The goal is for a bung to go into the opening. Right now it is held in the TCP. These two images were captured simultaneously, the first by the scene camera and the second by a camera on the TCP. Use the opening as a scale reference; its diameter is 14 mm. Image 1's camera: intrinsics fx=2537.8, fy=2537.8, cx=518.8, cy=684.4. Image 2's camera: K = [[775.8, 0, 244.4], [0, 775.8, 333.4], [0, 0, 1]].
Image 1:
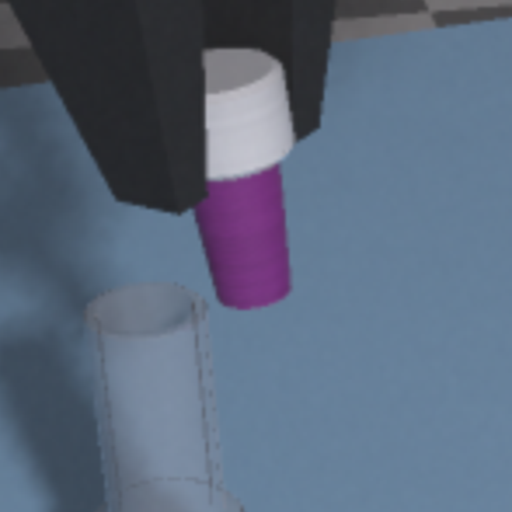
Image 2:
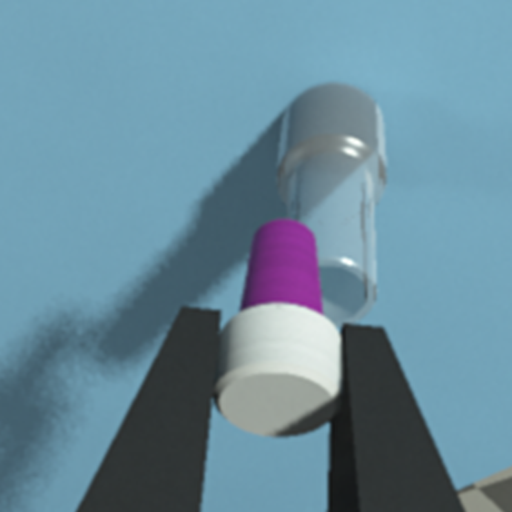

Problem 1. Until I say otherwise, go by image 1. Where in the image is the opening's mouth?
[145, 308]
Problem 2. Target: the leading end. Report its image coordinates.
[254, 291]
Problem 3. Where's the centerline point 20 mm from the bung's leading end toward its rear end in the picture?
[230, 160]
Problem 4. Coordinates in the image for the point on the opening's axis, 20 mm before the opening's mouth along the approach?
[131, 178]
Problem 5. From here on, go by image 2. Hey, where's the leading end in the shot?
[284, 243]
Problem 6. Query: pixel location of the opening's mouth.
[327, 295]
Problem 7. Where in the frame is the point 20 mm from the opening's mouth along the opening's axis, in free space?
[325, 378]
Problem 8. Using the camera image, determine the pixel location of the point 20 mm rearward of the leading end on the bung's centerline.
[280, 335]
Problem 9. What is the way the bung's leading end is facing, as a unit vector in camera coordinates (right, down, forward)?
[0.06, -0.77, 0.63]
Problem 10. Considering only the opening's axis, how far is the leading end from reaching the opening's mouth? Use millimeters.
2.1 mm
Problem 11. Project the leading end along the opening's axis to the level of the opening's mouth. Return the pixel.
[284, 235]
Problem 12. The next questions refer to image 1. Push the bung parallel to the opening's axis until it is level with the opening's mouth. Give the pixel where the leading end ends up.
[255, 305]
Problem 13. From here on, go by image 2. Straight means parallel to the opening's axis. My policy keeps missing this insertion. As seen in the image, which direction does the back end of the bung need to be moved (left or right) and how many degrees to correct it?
Left, 1.7 degrees
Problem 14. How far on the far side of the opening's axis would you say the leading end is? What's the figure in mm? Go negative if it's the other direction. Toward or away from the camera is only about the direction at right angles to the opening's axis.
-13.4
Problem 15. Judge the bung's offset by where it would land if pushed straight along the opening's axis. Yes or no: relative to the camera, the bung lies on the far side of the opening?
No
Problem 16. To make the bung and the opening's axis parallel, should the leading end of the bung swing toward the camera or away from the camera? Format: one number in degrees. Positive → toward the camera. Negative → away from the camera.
-5.2
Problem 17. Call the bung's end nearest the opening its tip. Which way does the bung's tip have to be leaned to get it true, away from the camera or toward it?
Away
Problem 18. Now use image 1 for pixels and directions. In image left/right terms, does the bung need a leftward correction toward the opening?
Yes
